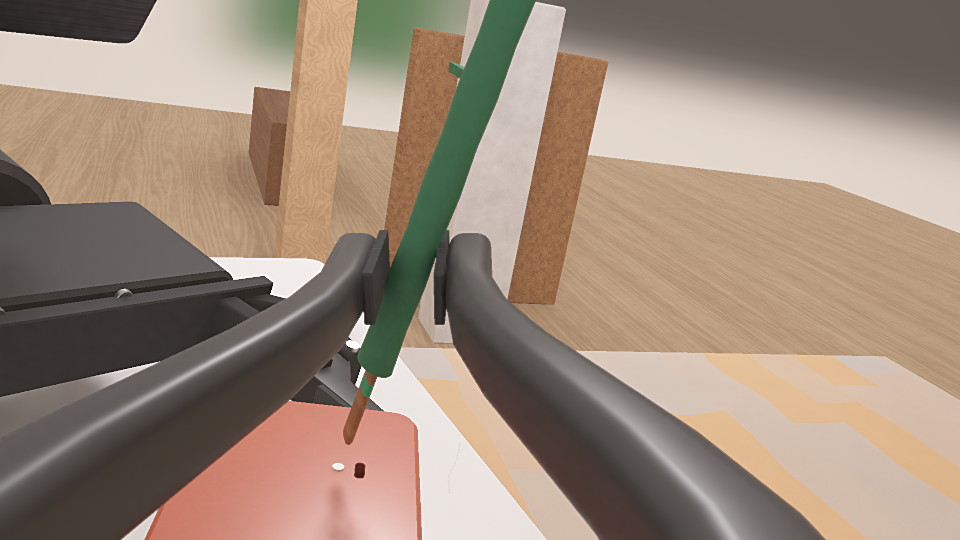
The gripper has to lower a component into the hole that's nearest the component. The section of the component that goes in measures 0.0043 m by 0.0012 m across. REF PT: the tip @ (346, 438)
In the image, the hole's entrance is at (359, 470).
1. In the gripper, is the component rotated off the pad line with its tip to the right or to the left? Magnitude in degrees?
left, 21°
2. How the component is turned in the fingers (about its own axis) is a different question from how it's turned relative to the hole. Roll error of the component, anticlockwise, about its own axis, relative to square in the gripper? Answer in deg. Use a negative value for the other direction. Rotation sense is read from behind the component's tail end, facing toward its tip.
19
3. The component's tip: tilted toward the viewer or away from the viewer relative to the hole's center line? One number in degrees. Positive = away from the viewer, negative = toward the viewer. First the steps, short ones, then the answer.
If it were straight, the component would be seen about 59° from end-on
It's seen about 60° from end-on
Its tail end leans 60 - 59 = 1° away from the viewer, so its tip points toward the viewer
=> -1
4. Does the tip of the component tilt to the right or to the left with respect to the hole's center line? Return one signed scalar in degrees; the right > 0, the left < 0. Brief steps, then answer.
Tip at (346, 438)
50 mm back along its center line: (451, 162)
If it were straight, that would be at (388, 146)
The difference has a component of 64.5 px to the right
At about 6.72 px/mm, that's 64.5 / 6.72 = 9.6 mm
Its tail end leans asin(9.6 / 50) = 11° that way, so its tip points to the left
=> -11
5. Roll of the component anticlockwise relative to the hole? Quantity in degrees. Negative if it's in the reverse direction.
13
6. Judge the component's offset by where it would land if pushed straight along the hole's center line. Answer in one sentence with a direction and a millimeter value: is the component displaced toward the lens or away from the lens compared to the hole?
It is displaced 0.7 mm toward the lens.
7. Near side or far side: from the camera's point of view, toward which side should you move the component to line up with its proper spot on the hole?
Far side
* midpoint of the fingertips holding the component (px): (415, 252)
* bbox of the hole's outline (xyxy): [354, 462, 365, 478]
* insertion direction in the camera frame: [-0.18, 0.93, 0.31]
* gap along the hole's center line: 6.3 mm
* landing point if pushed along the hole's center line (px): (342, 471)
